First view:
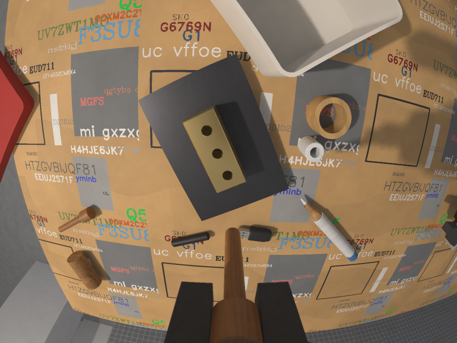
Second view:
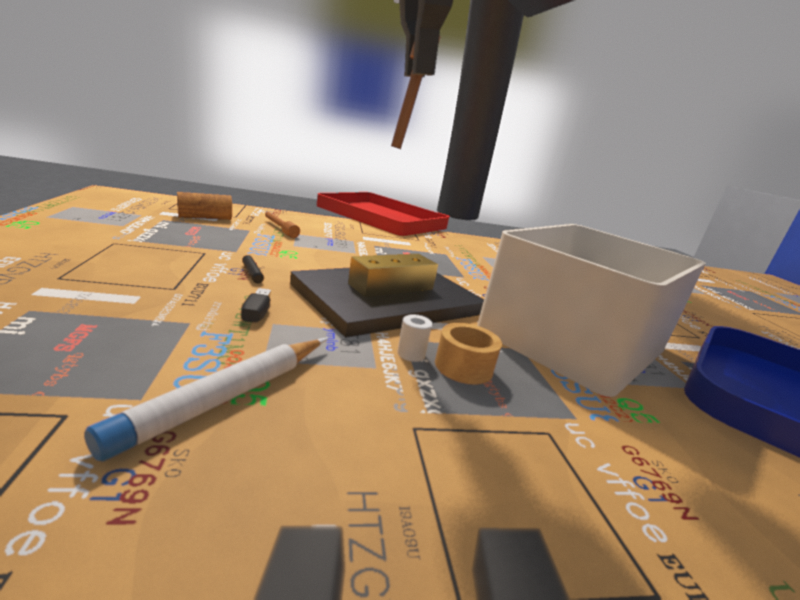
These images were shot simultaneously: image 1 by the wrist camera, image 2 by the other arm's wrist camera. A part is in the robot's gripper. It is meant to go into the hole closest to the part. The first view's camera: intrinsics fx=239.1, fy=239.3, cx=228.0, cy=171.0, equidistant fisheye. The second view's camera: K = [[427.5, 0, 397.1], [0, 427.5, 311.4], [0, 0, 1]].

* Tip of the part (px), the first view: (232, 234)
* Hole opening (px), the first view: (227, 175)
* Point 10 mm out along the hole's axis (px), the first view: (227, 181)
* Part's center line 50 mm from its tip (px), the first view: (235, 311)
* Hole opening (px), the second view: (373, 261)
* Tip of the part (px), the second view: (395, 148)
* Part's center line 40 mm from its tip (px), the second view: (415, 79)
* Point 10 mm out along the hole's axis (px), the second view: (376, 248)
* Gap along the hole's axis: 7.68 cm
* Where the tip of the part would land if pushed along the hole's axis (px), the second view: (378, 263)
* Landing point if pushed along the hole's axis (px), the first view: (231, 172)

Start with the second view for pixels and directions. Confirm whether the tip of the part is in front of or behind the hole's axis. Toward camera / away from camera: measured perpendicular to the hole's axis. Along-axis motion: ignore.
In front

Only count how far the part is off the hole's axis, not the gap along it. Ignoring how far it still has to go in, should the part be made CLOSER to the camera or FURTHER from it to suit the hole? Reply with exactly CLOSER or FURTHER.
FURTHER

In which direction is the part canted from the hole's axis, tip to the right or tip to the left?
Left

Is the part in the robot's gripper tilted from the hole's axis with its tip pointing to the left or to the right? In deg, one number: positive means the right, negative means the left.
-8

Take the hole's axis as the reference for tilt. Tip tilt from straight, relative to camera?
2° toward the camera.

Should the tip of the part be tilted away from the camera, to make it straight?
Yes
